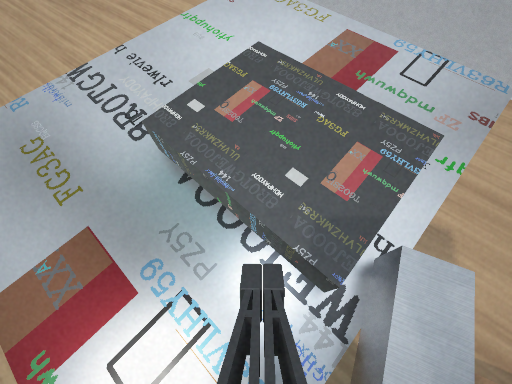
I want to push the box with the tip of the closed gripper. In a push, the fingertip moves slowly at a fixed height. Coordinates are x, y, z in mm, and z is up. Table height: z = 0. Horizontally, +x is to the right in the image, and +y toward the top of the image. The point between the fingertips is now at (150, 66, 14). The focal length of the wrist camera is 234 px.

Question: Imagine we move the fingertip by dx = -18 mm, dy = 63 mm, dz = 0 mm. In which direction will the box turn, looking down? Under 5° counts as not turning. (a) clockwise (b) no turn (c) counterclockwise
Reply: a

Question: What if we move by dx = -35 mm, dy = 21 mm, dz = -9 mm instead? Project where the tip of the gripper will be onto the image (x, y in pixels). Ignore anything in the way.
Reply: (199, 242)

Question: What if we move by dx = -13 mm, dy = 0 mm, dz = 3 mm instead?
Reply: (234, 279)

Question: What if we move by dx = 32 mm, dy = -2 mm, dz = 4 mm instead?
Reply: (332, 283)
